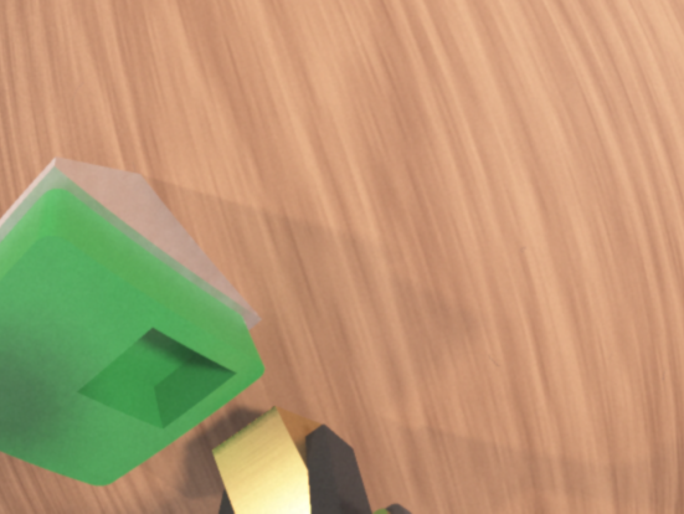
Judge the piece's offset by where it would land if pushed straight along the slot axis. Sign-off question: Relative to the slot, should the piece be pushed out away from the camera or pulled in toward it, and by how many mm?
In toward the camera, 34.3 mm
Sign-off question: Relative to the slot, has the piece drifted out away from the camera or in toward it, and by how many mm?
Out away from the camera, 34.3 mm
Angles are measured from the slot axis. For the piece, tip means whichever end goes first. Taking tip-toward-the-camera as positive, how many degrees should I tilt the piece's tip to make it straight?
-2 degrees
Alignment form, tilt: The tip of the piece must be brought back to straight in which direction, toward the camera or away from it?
The tip must be brought back 2° away from the camera.
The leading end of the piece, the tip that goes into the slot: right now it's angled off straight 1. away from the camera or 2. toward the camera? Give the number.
2
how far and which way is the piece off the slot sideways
27.5 mm right
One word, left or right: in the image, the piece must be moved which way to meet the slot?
left
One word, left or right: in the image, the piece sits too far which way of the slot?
right
